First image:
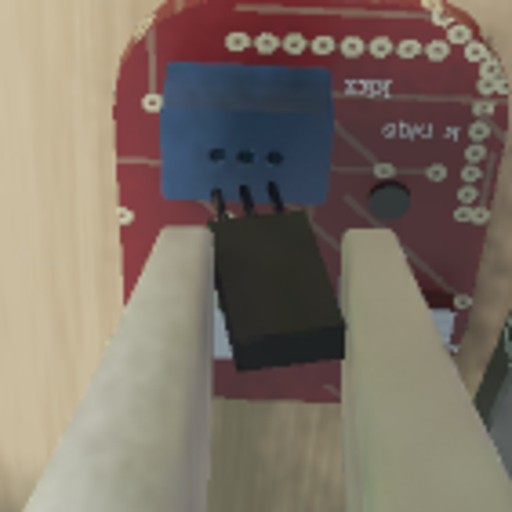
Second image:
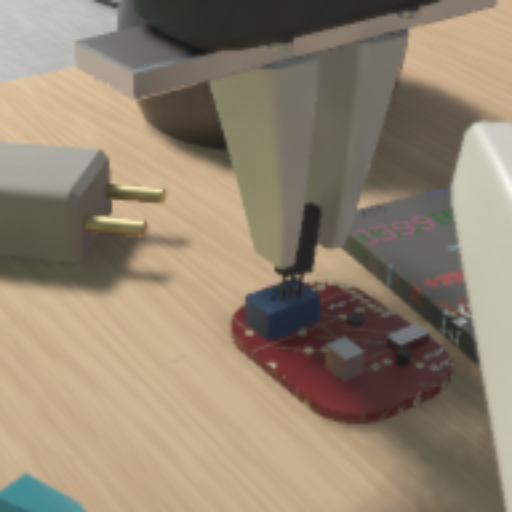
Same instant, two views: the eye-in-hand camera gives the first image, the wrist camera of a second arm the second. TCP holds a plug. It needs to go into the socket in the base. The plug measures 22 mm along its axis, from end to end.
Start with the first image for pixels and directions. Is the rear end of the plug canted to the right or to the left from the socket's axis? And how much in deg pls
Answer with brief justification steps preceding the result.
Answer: Tip at (243, 189)
20 mm back along its center line: (285, 331)
If it were straight, that would be at (237, 346)
The difference has a component of 47.5 px to the right
At about 12.72 px/mm, that's 47.5 / 12.72 = 3.7 mm
Its rear end leans asin(3.7 / 20) = 11° that way, so its tip points to the left
Answer: 11° right
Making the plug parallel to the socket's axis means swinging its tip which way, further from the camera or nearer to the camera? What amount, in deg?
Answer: 4° nearer
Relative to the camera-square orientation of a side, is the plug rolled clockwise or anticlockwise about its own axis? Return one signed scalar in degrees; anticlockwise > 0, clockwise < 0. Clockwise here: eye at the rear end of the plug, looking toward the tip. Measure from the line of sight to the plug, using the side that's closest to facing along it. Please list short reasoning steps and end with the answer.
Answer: Across its tip, its midline runs from (211, 192) to (276, 185)
Square to the camera, that would run from (212, 198) to (275, 180)
So it's rolled about 13° clockwise
Answer: -13
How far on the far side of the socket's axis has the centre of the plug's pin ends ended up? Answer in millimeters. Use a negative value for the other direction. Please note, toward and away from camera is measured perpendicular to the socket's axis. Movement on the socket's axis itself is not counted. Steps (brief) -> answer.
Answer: The first image: tip at (243, 189), socket at (245, 157)
The second image: tip at (290, 298), socket at (282, 295)
Let g be the gap along the axis, d the offset away from the first image's camera, and s the offset to the right in the first image
s ≈ -0.1 mm
In the first image it looks 2.8 mm out along the axis: 0.6 g + 0.8 d = 2.8
In the second image it looks -0.7 mm out along the axis: 0.85 g - 0.42 d + 0.31 s = -0.7
Solving: g = 0.7 mm, d = 3.0 mm
Answer: 3.0
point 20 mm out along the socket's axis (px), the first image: (240, 313)
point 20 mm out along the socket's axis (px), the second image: (284, 219)
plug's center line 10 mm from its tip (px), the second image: (295, 258)
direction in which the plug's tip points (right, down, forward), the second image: [-0.09, 0.95, 0.30]
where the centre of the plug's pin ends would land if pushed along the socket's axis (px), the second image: (289, 301)
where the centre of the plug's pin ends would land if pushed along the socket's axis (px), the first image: (243, 184)
